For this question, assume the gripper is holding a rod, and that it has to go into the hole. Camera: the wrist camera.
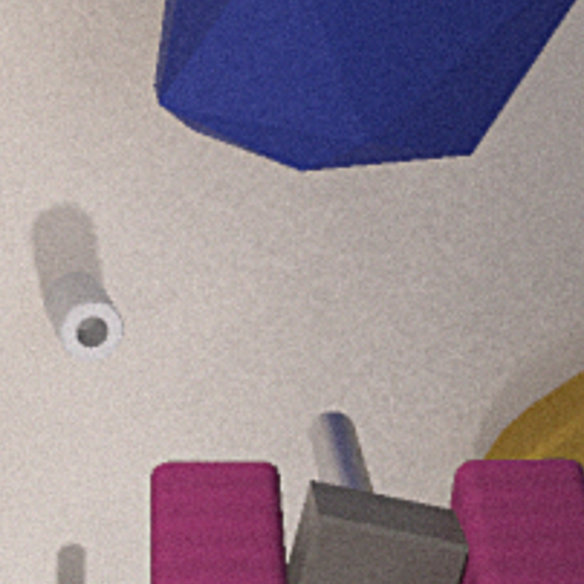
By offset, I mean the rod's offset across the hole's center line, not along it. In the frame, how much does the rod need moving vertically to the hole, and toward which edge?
21 mm, toward the bottom edge

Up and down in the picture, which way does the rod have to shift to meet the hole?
Down

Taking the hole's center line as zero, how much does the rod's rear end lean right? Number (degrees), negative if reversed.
-13

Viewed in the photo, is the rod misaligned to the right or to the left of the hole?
Right

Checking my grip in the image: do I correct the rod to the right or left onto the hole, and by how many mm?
Left, 7 mm

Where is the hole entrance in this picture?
(92, 332)

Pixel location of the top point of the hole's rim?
(92, 316)

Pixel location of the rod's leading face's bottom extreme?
(331, 454)

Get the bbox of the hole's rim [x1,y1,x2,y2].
[76, 316, 108, 347]

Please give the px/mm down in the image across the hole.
6.1

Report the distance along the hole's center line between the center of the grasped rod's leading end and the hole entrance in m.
0.089 m

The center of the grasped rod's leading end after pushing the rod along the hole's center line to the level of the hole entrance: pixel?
(137, 197)

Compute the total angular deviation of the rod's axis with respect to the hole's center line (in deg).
13
